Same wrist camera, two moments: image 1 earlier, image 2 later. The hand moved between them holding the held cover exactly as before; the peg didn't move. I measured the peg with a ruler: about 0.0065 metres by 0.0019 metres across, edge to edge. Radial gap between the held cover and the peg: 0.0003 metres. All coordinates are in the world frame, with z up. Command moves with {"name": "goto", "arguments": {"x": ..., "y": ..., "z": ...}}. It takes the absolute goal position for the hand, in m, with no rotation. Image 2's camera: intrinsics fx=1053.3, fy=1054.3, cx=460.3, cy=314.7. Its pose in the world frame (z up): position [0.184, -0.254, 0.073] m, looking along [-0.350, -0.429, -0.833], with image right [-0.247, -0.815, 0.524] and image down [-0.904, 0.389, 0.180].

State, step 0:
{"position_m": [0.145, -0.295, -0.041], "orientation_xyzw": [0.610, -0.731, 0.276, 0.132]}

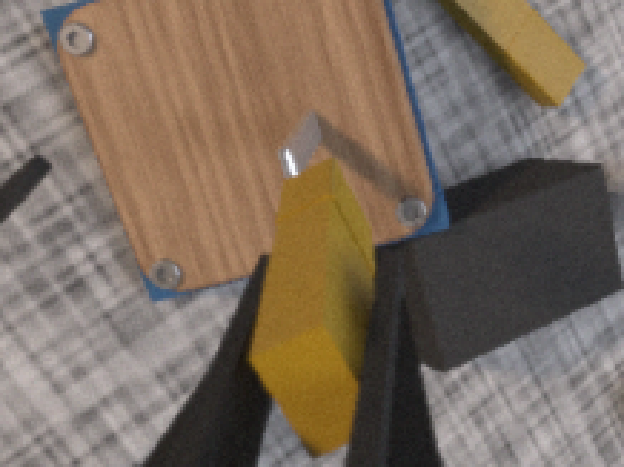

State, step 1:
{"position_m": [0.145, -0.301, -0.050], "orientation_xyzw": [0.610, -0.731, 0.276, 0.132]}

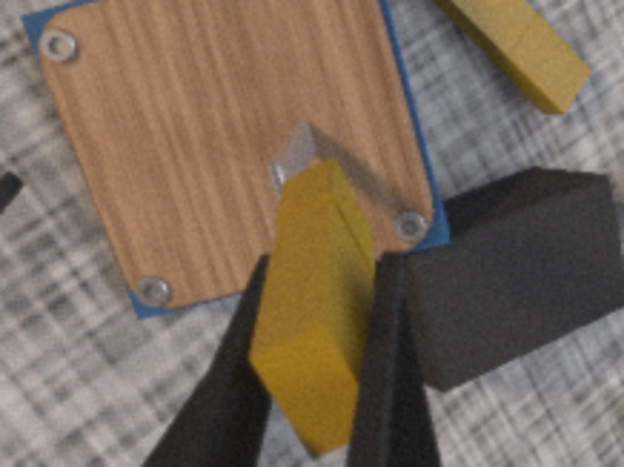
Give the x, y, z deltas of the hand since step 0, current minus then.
[0.000, -0.006, -0.009]
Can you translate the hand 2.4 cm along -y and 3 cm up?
{"name": "goto", "arguments": {"x": 0.145, "y": -0.325, "z": -0.020}}
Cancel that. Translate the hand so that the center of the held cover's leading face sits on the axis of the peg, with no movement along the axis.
{"name": "goto", "arguments": {"x": 0.150, "y": -0.295, "z": -0.054}}
